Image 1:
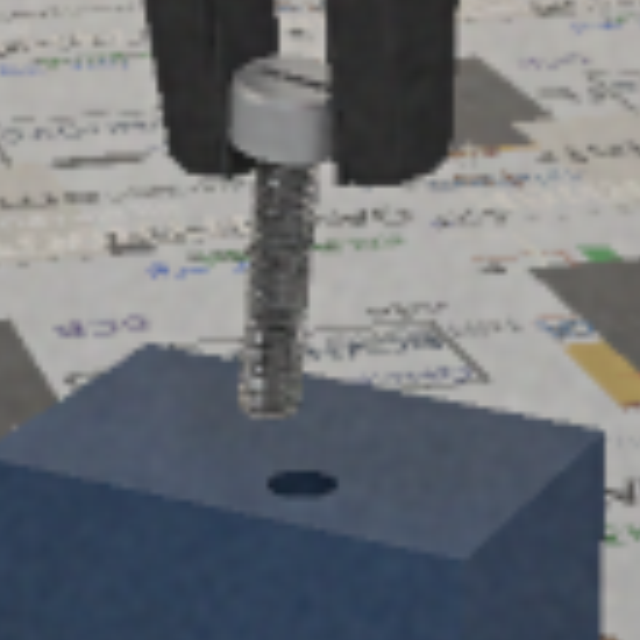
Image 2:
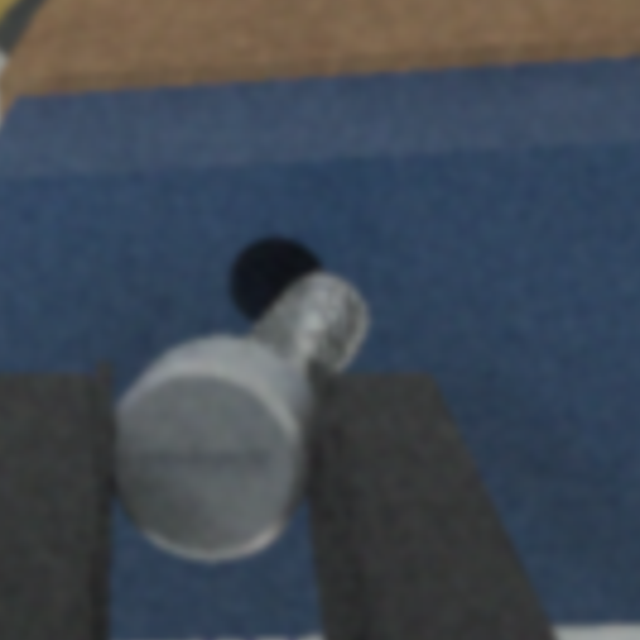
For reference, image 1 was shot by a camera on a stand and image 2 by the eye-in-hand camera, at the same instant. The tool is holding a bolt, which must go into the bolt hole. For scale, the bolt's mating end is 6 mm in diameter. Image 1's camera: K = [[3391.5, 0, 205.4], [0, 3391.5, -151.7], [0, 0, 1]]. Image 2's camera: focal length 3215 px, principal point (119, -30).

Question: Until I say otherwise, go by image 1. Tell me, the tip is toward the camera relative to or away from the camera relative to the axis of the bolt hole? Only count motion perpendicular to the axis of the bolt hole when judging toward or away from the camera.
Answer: away
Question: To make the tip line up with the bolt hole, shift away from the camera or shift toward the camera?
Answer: toward
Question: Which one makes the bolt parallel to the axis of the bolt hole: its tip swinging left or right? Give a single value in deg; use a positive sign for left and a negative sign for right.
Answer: -3.8
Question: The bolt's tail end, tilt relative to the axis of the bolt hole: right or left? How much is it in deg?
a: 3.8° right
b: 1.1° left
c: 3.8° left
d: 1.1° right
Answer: a
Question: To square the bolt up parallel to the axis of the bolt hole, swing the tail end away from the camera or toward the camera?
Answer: away
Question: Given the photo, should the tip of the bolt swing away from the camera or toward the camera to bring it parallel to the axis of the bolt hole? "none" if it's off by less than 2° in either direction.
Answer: toward
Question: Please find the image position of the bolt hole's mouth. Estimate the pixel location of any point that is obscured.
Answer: (301, 484)
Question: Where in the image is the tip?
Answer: (268, 406)
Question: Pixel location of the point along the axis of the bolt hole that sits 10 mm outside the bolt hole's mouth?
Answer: (302, 384)
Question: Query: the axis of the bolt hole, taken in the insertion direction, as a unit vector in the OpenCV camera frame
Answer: [0.00, 0.98, 0.22]
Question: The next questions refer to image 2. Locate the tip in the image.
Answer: (324, 317)
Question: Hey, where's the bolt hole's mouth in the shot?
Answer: (277, 284)
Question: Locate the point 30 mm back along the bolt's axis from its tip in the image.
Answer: (219, 442)
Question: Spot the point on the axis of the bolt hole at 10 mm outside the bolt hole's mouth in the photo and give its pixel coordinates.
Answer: (265, 332)
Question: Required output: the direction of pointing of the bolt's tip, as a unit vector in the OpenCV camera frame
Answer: [0.26, -0.13, 0.96]
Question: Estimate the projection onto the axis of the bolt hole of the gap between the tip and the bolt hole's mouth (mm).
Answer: 7 mm
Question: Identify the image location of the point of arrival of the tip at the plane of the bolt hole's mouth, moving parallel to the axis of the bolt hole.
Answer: (331, 283)
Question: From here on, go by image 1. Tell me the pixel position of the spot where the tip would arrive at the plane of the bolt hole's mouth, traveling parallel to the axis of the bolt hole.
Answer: (268, 476)
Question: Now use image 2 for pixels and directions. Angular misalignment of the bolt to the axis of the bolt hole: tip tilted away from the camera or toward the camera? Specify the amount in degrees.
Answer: away, 3.3°
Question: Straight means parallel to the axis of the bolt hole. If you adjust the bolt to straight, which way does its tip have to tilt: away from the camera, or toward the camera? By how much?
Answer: Toward the camera, 3.3 degrees
